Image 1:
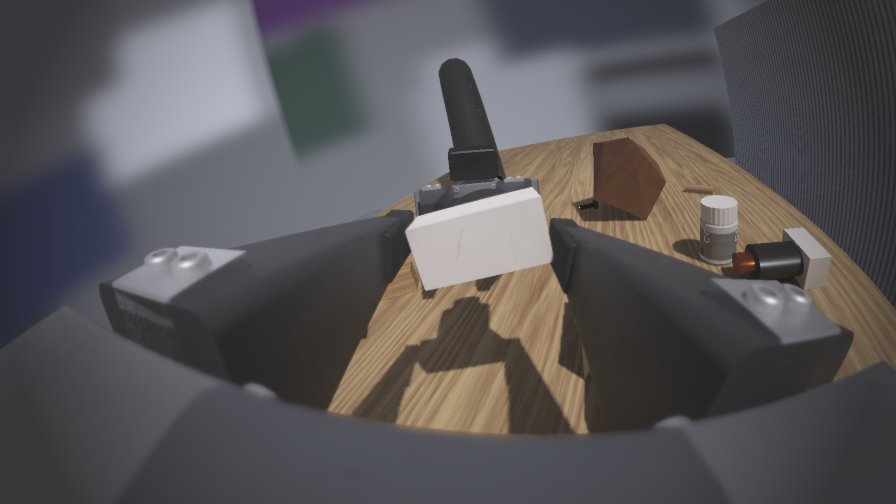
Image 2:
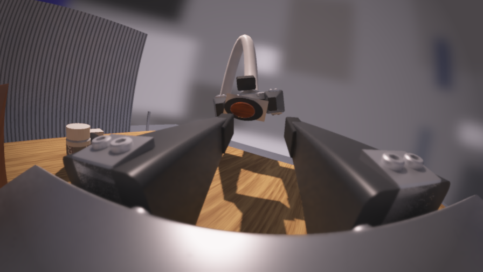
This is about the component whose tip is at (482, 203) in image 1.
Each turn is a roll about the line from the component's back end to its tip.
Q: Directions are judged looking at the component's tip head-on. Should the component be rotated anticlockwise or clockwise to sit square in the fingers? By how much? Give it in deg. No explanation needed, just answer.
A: 18 degrees anticlockwise

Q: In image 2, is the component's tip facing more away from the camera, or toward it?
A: Toward
